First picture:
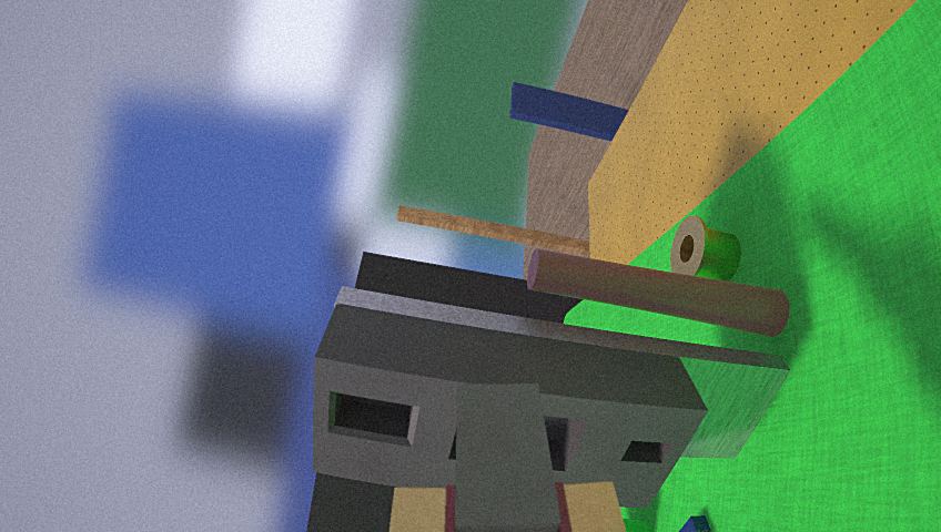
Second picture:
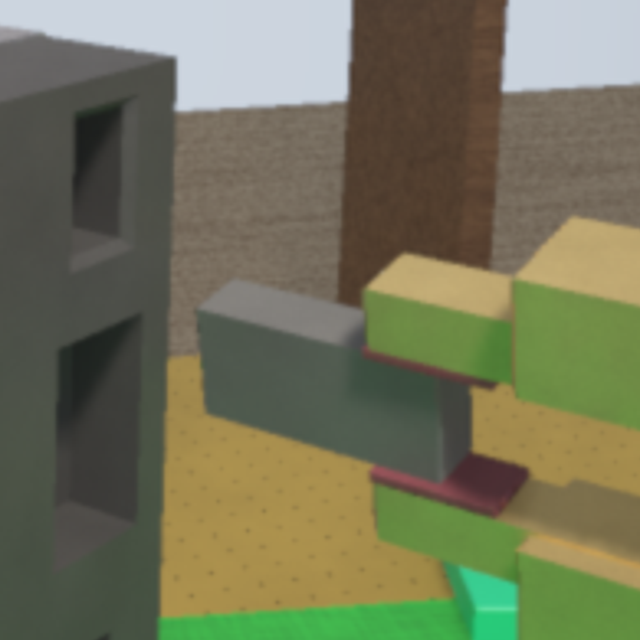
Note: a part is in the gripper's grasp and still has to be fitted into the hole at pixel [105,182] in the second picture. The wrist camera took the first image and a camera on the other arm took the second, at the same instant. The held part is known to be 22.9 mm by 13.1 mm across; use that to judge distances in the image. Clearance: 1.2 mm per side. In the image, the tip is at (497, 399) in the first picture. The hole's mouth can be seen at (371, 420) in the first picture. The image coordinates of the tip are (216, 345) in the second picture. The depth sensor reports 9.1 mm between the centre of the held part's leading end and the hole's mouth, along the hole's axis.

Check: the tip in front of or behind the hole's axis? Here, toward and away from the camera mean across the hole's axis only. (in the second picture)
Behind

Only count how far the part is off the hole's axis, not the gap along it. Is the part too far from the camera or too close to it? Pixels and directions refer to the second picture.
Too far from the camera, by 36.5 mm.

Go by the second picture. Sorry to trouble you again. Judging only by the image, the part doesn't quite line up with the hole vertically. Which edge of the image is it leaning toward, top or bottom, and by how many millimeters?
Bottom, 24.4 mm

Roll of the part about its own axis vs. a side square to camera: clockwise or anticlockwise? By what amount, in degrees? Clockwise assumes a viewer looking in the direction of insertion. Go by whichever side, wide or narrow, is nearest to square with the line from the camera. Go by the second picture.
35° anticlockwise

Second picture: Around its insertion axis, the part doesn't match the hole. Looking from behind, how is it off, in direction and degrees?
Counter-clockwise by 12°

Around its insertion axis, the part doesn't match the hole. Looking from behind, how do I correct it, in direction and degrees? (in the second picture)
Clockwise by 12°
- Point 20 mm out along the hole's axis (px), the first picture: (363, 464)
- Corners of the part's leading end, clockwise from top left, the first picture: (459, 384), (535, 383), (532, 412), (460, 414)
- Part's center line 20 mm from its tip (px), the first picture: (500, 449)
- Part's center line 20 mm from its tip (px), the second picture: (308, 370)
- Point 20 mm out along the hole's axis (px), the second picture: (198, 202)
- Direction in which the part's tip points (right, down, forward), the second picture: [-0.79, -0.12, 0.60]
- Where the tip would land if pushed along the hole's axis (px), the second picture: (177, 334)
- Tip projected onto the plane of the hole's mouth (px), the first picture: (495, 379)
